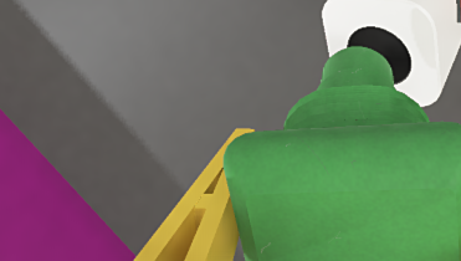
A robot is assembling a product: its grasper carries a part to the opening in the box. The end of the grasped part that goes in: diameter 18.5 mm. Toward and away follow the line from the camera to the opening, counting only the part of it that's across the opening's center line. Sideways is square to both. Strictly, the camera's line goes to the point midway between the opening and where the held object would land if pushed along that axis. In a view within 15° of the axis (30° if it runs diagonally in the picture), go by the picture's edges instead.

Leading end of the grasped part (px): [357, 76]
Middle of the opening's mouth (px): [378, 56]
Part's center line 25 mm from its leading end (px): [356, 140]
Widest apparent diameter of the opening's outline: 68 px
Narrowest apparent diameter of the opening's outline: 50 px
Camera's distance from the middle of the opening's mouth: 13.0 cm
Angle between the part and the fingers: 0°
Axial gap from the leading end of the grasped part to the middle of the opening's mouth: 10.9 mm
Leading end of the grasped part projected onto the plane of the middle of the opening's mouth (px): [372, 53]
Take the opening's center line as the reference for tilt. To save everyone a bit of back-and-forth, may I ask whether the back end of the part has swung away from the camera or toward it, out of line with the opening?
Toward
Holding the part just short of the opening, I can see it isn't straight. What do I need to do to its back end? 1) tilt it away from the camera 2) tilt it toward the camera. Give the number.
1
